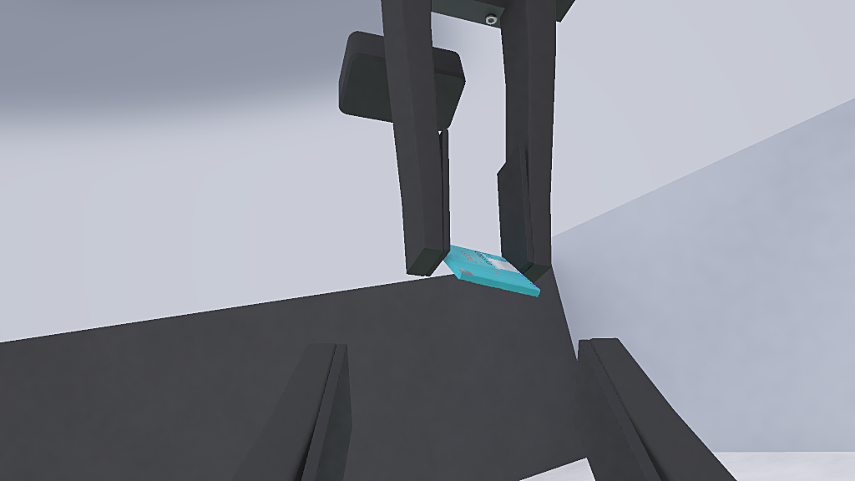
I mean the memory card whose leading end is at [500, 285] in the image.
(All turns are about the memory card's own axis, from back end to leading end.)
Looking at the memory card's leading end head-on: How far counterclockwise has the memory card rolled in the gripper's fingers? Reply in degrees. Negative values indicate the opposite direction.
-5
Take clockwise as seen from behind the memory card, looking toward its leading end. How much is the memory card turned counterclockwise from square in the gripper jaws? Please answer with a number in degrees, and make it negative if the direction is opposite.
5
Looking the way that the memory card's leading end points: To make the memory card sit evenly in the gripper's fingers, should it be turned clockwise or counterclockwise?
clockwise
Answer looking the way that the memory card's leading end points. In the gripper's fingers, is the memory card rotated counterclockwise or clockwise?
counterclockwise
